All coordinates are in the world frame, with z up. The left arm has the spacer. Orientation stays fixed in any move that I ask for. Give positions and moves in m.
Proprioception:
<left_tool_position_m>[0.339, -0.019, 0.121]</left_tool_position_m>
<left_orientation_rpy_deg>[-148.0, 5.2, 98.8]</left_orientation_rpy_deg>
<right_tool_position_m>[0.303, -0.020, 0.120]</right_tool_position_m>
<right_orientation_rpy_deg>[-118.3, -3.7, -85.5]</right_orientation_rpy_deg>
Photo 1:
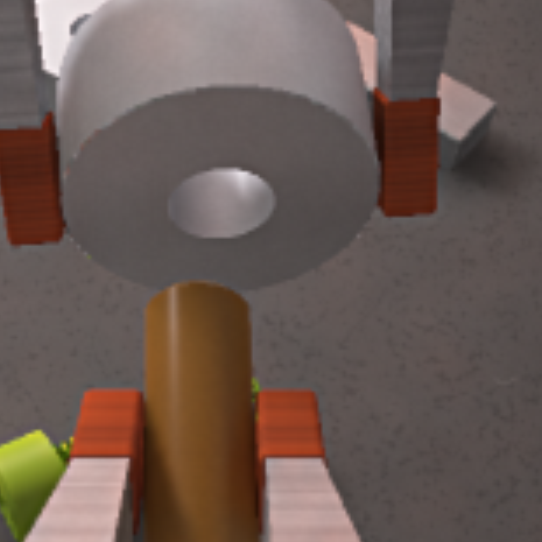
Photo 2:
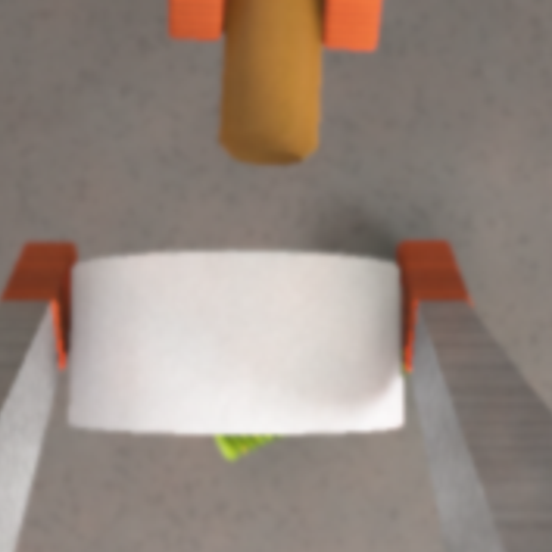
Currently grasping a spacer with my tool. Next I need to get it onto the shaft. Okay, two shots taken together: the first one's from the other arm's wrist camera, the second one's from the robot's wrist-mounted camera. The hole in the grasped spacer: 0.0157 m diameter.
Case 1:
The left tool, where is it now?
[0.339, -0.019, 0.121]
